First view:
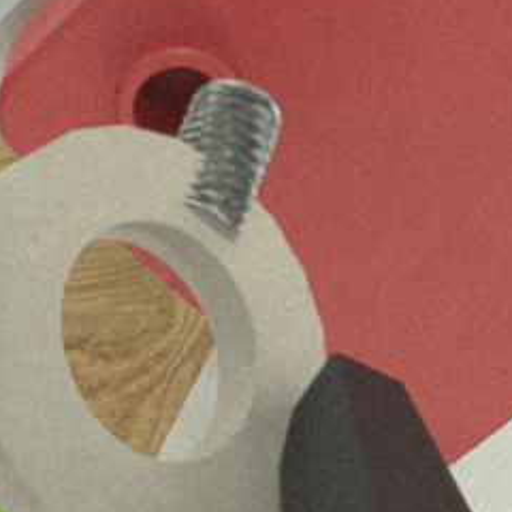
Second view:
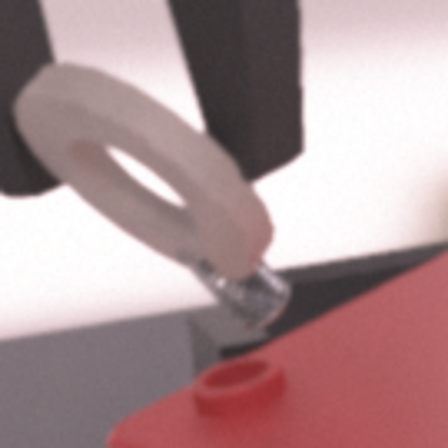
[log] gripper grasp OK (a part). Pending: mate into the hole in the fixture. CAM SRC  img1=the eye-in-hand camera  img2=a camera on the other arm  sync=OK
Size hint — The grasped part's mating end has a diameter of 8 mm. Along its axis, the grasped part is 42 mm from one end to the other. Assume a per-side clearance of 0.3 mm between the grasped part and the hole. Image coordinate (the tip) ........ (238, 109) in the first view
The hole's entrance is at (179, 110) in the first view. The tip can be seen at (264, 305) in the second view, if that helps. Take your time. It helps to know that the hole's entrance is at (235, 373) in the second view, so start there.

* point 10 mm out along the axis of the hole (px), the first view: (179, 157)
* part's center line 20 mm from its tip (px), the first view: (165, 293)
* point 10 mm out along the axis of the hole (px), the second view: (216, 301)
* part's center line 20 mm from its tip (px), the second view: (170, 204)
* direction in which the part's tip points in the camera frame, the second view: [0.46, 0.67, 0.58]
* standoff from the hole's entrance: 7.2 mm
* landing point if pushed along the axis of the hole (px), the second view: (277, 356)
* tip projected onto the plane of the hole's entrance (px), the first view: (236, 78)
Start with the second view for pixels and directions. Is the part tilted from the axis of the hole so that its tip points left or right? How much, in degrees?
23° right
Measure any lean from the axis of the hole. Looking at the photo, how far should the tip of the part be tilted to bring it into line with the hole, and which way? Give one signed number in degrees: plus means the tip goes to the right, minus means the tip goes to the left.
-23°
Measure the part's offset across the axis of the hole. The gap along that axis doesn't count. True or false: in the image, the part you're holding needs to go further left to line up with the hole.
True
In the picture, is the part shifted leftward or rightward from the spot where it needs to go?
It's shifted rightward.
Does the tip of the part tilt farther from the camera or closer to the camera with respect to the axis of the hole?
farther
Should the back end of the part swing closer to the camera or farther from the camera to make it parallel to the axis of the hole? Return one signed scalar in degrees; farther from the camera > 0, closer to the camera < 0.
20
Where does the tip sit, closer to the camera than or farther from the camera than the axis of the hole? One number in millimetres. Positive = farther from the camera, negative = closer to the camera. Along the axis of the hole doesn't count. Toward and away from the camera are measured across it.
2.0
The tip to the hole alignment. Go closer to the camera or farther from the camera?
closer
